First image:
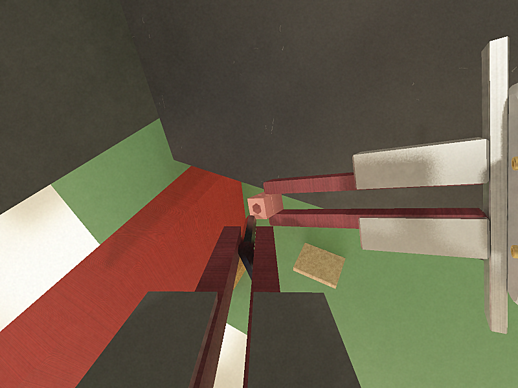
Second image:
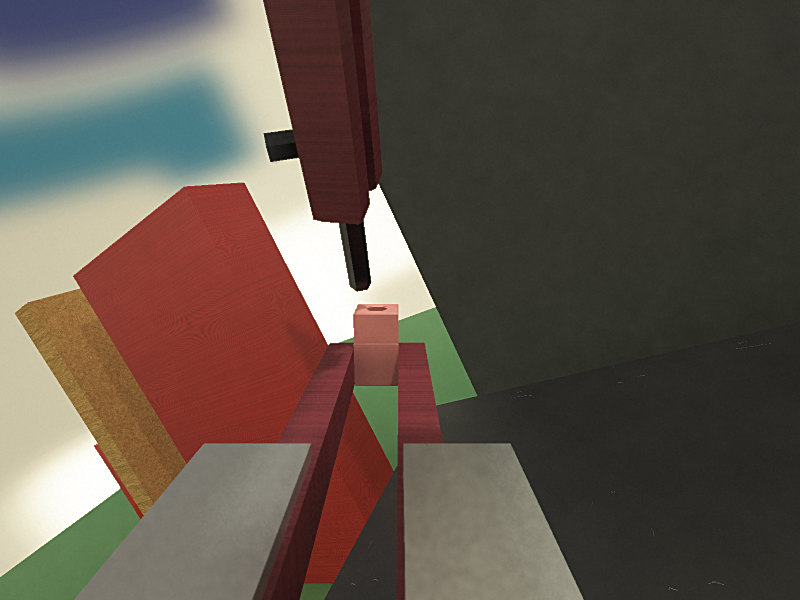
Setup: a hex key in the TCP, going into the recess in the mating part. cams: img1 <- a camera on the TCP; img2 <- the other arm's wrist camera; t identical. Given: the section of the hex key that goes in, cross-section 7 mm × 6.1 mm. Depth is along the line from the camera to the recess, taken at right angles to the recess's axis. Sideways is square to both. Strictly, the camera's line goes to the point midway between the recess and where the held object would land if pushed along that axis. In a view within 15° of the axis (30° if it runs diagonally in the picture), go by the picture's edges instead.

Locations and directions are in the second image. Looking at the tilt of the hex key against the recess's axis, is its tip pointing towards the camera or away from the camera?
away
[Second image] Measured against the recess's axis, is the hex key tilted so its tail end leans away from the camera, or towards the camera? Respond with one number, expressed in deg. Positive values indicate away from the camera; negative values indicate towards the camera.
-32
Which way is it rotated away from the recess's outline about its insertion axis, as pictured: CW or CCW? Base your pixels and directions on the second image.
CCW
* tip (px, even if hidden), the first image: (251, 219)
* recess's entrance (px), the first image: (256, 208)
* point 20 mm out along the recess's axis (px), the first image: (237, 218)
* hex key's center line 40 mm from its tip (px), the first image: (246, 246)
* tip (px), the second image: (360, 285)
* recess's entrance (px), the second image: (376, 308)
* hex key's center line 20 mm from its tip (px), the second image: (352, 232)
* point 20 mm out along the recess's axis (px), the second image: (376, 244)
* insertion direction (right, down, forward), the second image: [0.00, 0.98, 0.22]
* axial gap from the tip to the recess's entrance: 7 mm
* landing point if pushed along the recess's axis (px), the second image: (361, 307)
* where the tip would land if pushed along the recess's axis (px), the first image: (257, 216)
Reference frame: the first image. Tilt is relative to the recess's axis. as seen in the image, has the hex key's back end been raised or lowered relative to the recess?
it's been lowered.
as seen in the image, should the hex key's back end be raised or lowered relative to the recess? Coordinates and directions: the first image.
it should be raised.
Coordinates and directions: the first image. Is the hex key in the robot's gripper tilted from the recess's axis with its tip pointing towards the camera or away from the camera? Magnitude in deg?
away, 29°
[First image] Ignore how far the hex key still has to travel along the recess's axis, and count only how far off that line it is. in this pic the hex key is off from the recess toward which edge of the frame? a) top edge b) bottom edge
b
